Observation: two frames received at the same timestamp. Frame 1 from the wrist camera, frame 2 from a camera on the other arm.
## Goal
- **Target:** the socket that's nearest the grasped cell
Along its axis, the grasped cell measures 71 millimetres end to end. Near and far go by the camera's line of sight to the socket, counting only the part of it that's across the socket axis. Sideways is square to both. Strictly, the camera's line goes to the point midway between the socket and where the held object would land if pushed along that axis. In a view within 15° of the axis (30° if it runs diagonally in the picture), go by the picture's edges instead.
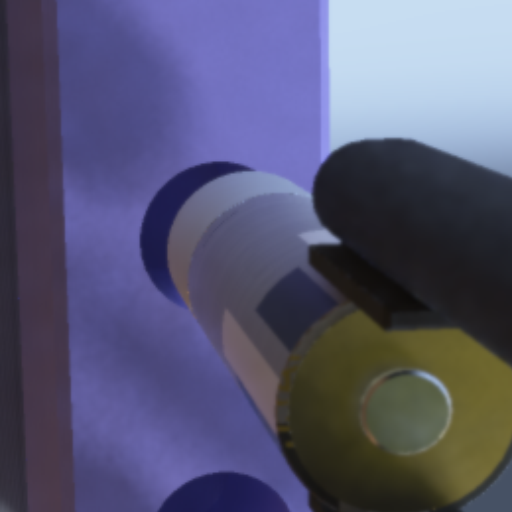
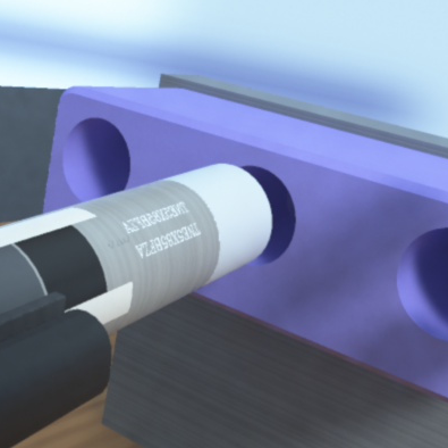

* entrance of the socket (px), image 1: (216, 238)
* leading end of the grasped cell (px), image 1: (247, 249)
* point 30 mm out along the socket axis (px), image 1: (281, 278)
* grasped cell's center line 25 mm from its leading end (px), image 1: (287, 291)
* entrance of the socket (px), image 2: (251, 215)
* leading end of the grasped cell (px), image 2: (227, 214)
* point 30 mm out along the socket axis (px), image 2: (166, 236)
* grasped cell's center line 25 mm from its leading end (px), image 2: (151, 245)
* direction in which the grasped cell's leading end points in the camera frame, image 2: [0.51, -0.15, 0.85]
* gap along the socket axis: 10.0 mm
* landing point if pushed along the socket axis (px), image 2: (252, 209)
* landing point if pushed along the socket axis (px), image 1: (227, 237)
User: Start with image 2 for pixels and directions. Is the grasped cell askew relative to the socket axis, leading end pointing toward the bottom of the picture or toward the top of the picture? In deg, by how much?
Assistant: 5° up
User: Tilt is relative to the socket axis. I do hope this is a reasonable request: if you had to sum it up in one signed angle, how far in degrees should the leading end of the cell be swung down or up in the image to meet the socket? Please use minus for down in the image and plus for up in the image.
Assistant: -5°
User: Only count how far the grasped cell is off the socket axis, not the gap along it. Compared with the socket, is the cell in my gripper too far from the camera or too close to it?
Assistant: It's too close to the camera.
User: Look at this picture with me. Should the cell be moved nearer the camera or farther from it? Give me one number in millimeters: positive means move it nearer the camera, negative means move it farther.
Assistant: -0.7 mm
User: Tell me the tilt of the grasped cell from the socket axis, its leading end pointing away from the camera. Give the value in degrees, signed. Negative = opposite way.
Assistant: -1
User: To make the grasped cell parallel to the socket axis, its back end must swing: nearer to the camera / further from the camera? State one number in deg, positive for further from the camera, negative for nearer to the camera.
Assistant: -1
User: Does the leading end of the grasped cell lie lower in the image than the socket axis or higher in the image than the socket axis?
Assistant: higher
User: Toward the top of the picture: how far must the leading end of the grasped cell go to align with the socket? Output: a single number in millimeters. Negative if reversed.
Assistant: -1.3
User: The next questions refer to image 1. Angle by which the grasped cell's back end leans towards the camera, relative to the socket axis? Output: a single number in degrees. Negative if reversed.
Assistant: 4
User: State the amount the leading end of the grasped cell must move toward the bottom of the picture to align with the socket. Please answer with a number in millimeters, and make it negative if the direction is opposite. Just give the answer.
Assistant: 0.8
